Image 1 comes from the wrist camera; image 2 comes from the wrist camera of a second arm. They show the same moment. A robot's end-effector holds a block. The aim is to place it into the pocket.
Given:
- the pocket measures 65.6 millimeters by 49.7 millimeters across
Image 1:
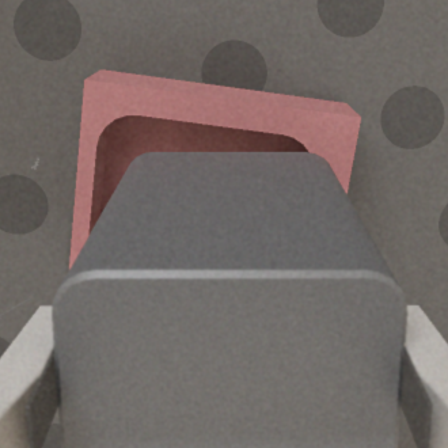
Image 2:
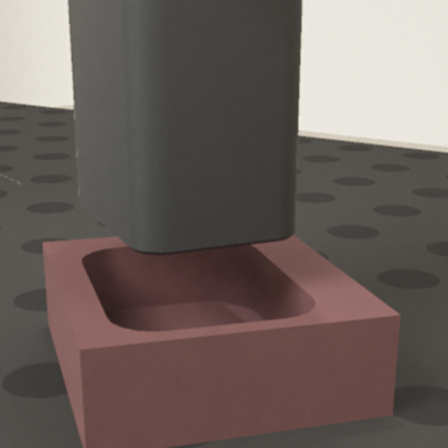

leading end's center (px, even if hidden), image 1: (230, 222)
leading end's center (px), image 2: (181, 219)
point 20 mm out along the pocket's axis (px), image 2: (189, 202)
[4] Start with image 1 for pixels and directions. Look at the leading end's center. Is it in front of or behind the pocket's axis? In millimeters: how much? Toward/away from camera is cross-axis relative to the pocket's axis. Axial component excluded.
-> 0.6 mm behind
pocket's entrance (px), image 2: (190, 279)
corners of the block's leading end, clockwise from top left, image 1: (129, 154), (330, 154), (325, 287), (134, 287)
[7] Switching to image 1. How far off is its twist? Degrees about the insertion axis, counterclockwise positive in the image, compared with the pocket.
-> +8
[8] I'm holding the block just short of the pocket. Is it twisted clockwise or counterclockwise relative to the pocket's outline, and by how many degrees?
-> Counterclockwise, 8 degrees.
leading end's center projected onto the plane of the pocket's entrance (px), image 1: (230, 207)
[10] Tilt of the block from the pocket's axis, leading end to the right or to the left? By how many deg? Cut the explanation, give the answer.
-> 0°
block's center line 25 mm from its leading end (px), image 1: (230, 256)
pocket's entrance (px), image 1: (200, 204)
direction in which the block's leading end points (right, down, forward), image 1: [-0.02, -0.25, 0.97]
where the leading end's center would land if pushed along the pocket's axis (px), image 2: (182, 268)
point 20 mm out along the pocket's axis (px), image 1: (197, 226)
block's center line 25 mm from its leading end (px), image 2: (179, 121)
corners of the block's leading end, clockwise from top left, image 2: (77, 202), (210, 190), (301, 238), (142, 258)
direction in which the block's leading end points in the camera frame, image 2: [-0.01, 0.93, 0.36]
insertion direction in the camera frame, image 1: [-0.02, -0.25, 0.97]
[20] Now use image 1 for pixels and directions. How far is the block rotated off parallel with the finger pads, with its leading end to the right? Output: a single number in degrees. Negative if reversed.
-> 0
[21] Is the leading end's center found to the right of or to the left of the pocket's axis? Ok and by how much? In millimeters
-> 9.0 mm right
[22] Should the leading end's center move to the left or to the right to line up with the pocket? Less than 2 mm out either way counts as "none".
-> left
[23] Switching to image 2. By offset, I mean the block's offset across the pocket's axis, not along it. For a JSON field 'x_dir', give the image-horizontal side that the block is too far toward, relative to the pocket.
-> left
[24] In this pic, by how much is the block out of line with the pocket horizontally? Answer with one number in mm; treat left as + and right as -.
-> +2.2 mm
